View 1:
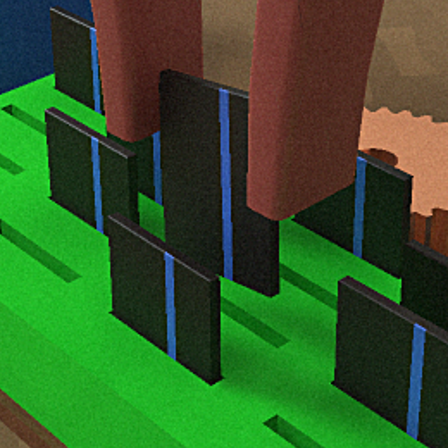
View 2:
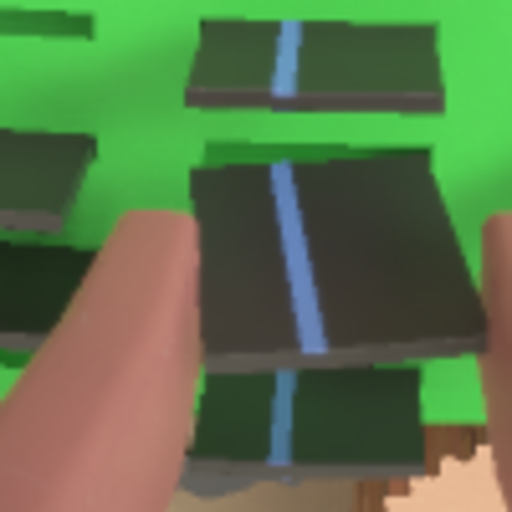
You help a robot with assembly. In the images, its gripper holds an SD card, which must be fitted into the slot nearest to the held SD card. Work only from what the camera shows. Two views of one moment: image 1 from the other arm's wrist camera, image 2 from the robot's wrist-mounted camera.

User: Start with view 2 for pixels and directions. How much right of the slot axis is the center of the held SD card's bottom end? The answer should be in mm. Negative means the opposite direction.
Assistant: -0.8
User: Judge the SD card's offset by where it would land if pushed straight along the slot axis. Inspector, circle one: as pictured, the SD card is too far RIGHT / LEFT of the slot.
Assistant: Left
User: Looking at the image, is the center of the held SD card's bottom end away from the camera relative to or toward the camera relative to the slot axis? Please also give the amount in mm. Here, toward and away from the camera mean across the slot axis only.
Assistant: toward, 2.6 mm
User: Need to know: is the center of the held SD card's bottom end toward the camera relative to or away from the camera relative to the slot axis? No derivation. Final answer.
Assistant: toward
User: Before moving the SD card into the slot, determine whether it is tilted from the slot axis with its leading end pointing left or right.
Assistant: left
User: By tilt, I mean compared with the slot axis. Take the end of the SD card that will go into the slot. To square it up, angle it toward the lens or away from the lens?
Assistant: Away from the lens
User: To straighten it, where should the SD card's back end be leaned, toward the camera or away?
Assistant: It should be leaned toward the camera.
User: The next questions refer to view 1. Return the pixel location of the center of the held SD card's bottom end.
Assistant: (220,272)
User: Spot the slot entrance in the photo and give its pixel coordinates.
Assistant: (229,309)
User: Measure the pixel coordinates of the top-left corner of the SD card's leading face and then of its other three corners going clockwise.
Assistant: (165,252), (174,248), (279,294), (270,298)
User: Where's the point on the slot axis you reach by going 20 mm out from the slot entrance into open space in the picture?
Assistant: (228,207)
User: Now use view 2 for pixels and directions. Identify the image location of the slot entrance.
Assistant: (316,156)
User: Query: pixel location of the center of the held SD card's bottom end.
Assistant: (308,168)
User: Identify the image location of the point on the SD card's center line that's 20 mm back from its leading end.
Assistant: (332,278)
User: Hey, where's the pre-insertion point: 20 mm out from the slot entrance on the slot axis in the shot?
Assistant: (312,240)
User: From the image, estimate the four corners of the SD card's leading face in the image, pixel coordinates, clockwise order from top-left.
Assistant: (188,165), (426,152), (425,170), (189,182)
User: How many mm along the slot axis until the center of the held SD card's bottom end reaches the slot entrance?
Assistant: 8.9 mm
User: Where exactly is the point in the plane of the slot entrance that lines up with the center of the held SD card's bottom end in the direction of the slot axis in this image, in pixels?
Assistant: (310,134)
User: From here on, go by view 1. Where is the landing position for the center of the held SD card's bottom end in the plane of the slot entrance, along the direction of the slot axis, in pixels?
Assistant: (220,317)
